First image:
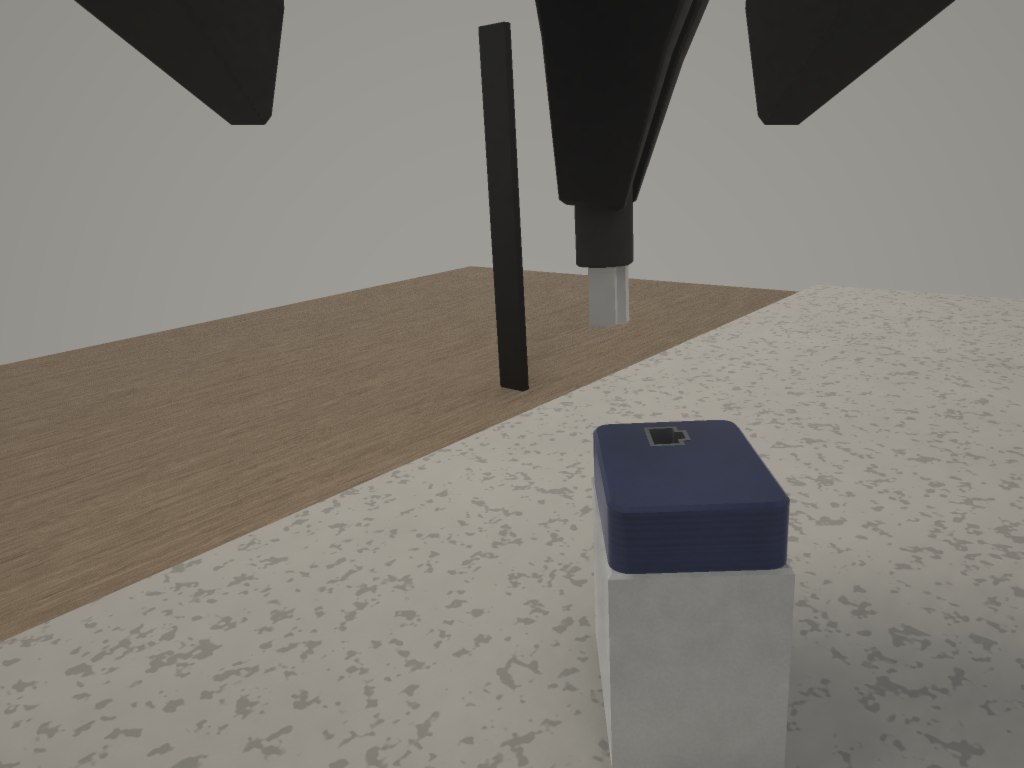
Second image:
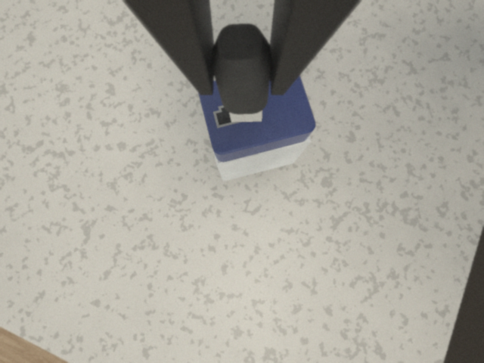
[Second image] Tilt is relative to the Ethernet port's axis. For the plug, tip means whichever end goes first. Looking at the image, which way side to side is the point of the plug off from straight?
Right
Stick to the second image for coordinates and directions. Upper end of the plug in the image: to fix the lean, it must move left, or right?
right
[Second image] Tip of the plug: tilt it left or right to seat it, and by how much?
Left by 3°
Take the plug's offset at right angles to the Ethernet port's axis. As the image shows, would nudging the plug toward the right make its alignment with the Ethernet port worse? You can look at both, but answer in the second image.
Yes
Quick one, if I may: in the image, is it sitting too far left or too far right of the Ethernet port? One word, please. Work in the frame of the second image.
right
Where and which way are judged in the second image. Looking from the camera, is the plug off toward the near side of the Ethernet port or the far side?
Near side
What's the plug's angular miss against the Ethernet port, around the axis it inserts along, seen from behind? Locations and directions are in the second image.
15 degrees clockwise
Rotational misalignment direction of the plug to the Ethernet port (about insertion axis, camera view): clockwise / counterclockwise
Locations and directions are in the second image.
clockwise
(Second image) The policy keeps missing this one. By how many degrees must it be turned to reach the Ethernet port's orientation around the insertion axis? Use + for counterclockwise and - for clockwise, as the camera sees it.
15°
